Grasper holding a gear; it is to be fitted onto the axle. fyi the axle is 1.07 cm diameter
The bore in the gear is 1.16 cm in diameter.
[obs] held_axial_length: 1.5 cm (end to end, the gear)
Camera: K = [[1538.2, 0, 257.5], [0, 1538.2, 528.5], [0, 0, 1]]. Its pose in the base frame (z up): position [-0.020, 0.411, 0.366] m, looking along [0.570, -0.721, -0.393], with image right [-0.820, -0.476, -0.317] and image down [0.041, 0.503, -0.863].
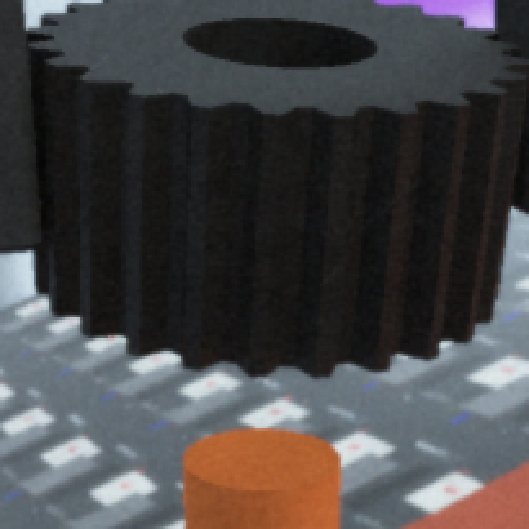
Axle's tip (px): (261, 458)
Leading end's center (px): (265, 277)
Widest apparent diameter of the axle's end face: 157 px
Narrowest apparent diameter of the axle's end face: 62 px
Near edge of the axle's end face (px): (261, 490)
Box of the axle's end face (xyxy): [183, 428, 340, 490]
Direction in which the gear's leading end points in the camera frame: [-0.05, 0.85, 0.52]
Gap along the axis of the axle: 12.5 mm
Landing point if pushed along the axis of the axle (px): (264, 456)
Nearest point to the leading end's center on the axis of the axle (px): (263, 278)
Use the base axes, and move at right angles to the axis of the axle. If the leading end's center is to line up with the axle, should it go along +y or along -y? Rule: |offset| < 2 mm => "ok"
ok
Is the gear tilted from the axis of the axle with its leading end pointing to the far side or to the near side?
Far side
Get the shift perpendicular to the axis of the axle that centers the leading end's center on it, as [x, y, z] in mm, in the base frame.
[0.0, 0.3, 0.0]
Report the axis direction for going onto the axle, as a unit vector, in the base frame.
[0.29, 0.14, -0.95]
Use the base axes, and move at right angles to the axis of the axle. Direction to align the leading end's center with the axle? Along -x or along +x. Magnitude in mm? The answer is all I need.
0.0 mm
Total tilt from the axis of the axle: 6°
